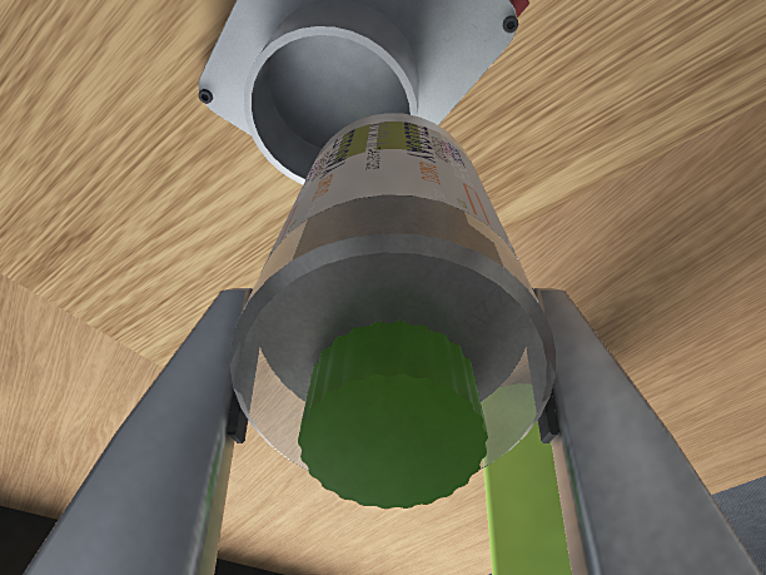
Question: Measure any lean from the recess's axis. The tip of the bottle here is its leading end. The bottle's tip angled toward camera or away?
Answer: away
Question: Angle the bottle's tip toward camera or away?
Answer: toward
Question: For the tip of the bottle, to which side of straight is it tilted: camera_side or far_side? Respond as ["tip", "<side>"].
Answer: ["tip", "far_side"]
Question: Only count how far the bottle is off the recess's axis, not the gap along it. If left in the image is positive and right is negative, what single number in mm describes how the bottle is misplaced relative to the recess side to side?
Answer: -26 mm
